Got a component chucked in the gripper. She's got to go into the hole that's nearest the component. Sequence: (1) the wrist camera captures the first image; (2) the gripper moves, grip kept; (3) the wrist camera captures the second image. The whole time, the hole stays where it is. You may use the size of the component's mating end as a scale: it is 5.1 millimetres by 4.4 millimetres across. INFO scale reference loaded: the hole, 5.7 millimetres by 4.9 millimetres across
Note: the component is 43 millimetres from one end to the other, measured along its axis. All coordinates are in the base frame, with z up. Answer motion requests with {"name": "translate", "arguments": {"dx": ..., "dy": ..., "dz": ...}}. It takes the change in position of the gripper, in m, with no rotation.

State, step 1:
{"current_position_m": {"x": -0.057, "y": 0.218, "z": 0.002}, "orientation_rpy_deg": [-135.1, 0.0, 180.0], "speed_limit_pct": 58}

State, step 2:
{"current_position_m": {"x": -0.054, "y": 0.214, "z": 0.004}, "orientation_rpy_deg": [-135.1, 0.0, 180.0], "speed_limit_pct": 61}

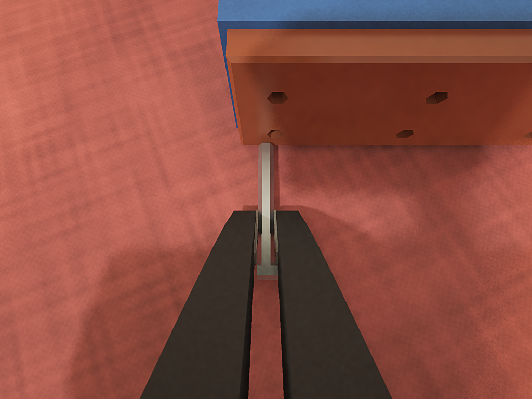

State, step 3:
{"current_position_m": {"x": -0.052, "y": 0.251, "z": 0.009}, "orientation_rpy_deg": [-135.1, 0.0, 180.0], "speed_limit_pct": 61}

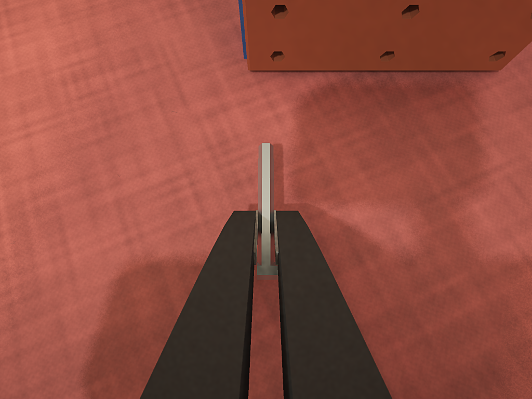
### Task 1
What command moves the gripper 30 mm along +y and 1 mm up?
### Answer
{"name": "translate", "arguments": {"dx": 0.000, "dy": 0.030, "dz": 0.001}}

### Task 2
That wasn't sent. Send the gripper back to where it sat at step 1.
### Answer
{"name": "translate", "arguments": {"dx": -0.005, "dy": -0.033, "dz": -0.007}}
